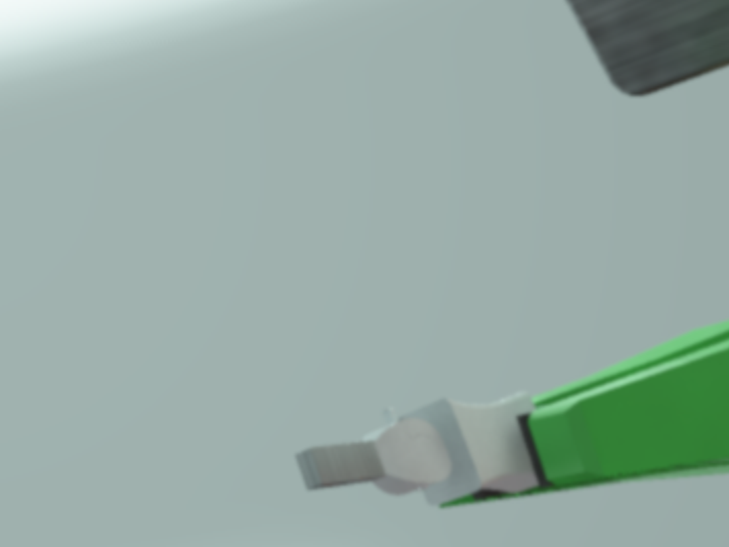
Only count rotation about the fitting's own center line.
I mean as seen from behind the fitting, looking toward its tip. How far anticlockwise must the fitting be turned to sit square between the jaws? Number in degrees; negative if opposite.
7
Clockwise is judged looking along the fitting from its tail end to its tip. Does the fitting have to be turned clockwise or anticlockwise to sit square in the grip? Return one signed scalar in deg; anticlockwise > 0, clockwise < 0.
7
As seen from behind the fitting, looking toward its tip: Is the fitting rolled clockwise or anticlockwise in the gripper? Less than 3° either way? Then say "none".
clockwise
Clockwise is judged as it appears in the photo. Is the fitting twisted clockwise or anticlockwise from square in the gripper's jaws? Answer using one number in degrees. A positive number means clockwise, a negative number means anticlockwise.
-7
